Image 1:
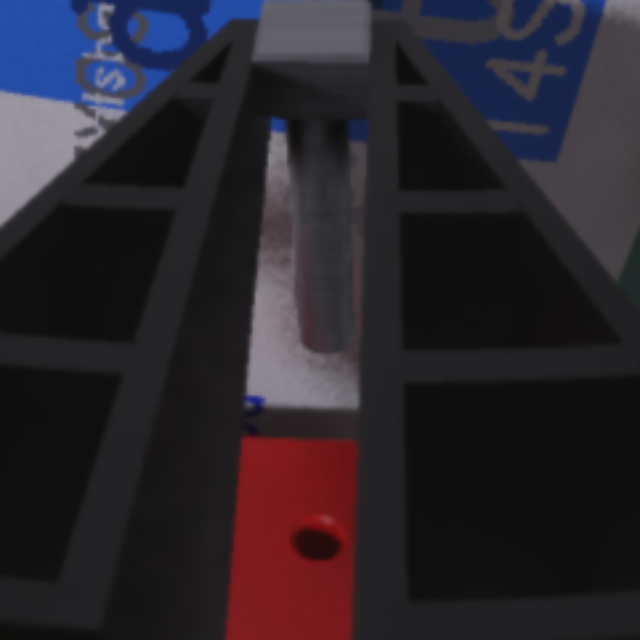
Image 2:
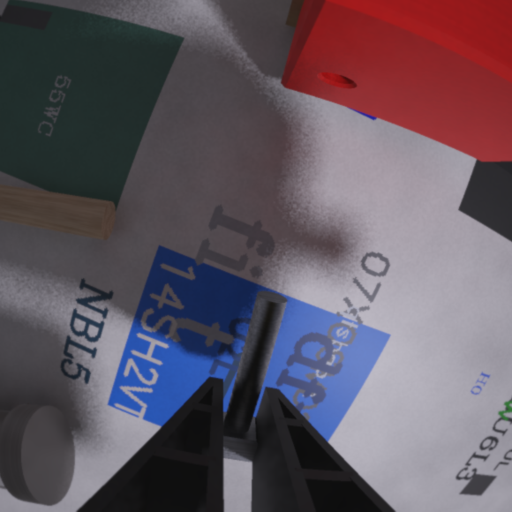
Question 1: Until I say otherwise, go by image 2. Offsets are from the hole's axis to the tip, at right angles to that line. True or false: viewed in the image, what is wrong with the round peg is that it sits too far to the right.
False
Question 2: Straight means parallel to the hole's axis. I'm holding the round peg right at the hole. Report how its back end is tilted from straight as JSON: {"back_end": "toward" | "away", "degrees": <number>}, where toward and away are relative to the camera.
{"back_end": "away", "degrees": 2}
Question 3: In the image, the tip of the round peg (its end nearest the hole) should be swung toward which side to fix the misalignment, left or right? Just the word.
right
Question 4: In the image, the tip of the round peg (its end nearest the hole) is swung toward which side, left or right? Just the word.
left
